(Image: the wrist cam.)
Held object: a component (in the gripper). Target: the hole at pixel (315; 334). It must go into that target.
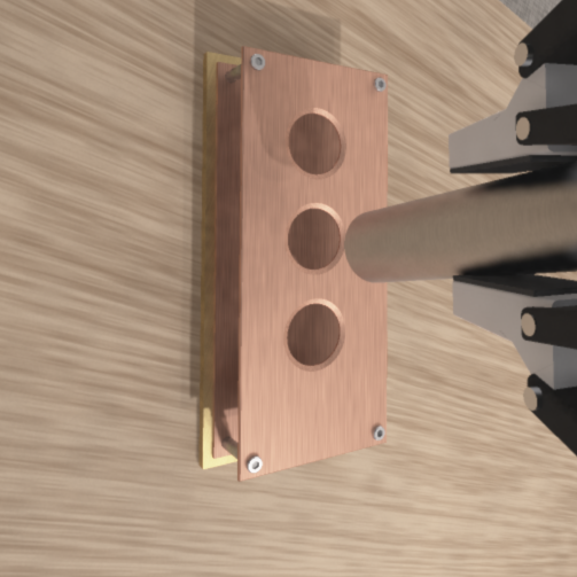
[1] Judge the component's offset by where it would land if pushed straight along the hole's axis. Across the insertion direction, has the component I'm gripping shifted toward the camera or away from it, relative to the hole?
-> It has shifted toward the camera.
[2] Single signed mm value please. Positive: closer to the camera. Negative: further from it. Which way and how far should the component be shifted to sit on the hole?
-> -9.7
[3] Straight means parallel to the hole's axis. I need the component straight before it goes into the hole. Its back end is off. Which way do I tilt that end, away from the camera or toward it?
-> Away from the camera.
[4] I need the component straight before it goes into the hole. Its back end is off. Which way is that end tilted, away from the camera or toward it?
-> Toward the camera.
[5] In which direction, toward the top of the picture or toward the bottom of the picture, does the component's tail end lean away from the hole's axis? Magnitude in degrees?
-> 6° up
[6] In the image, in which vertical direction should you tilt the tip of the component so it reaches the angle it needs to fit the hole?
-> Up
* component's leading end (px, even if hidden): [371, 247]
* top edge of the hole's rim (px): [321, 303]
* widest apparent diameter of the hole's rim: 64 px
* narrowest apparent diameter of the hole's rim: 52 px
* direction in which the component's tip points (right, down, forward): [-0.53, 0.13, 0.84]
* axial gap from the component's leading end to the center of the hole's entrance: 40.1 mm
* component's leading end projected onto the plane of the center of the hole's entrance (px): [311, 244]
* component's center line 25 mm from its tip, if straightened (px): [420, 249]
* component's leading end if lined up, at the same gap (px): [376, 353]
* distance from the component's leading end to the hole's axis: 36.6 mm
